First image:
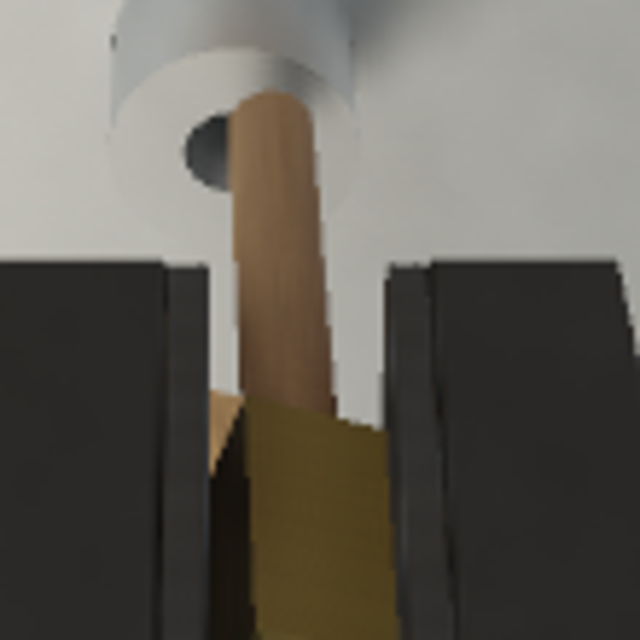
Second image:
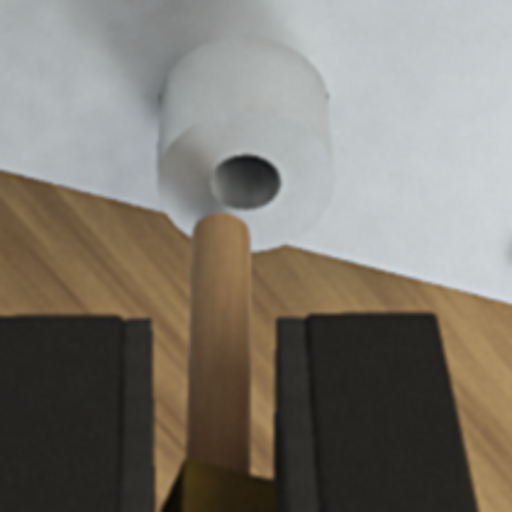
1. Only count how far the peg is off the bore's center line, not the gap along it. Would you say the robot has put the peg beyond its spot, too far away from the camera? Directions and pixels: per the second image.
Yes
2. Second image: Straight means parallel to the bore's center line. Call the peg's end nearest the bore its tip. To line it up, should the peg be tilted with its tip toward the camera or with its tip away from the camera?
Tilt it 2° with its tip away from the camera.
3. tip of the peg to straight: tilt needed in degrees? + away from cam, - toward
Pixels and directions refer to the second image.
+2°
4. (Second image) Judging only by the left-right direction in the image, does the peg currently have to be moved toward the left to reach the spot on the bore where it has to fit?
No
